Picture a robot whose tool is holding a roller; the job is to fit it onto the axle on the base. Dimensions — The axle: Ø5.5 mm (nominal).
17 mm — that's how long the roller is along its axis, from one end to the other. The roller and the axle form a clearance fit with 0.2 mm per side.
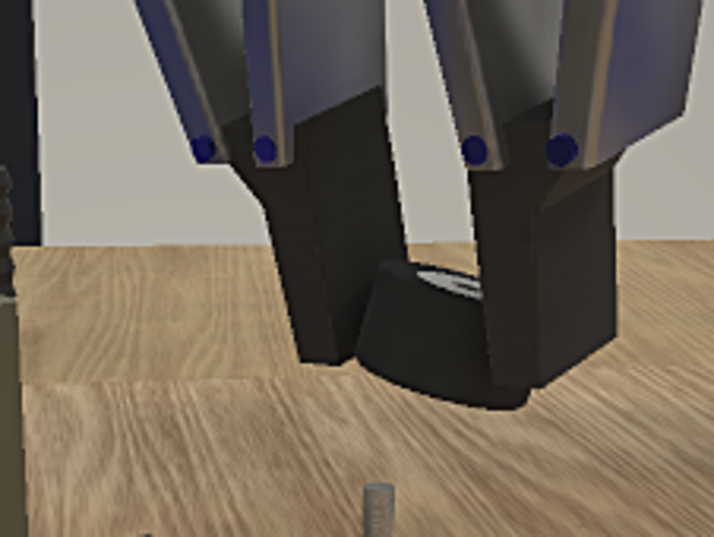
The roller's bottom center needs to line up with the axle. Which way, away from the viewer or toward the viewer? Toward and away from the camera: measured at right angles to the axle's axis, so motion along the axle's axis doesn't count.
toward
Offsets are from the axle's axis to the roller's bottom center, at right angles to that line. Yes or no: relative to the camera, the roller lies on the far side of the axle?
Yes
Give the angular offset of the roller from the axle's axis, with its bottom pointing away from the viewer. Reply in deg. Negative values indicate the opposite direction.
0
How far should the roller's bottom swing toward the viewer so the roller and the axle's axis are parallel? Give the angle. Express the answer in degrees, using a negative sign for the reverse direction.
0
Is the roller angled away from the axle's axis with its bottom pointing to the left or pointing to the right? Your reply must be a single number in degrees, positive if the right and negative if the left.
-15
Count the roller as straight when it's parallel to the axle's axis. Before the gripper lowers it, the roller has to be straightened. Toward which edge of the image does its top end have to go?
Left
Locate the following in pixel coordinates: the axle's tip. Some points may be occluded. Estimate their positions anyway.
(378, 486)
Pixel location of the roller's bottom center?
(438, 381)
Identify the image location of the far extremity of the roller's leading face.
(438, 363)
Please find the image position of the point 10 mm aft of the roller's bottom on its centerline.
(456, 326)
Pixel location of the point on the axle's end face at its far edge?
(379, 482)
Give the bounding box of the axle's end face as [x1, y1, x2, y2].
[362, 482, 395, 490]
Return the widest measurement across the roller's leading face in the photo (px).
179 px
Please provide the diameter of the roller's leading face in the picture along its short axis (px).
36 px
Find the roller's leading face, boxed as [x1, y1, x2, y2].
[352, 352, 525, 412]
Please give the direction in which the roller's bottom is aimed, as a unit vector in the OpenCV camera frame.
[-0.24, 0.89, 0.39]
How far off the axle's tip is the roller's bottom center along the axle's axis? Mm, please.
13.3 mm
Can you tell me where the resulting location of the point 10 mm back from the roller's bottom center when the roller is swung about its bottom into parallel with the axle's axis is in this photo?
(441, 324)
